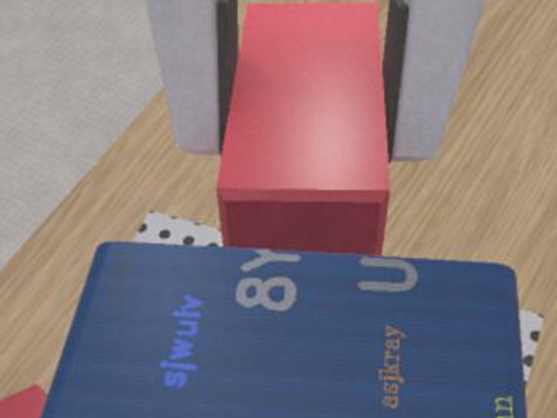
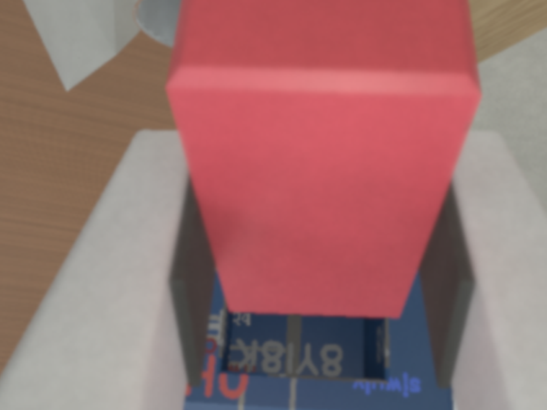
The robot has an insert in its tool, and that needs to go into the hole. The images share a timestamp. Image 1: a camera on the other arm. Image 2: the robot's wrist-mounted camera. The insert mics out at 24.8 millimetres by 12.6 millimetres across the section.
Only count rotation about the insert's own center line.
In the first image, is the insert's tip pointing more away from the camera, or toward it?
Toward
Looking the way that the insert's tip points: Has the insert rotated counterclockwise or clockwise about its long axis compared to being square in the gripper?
Clockwise
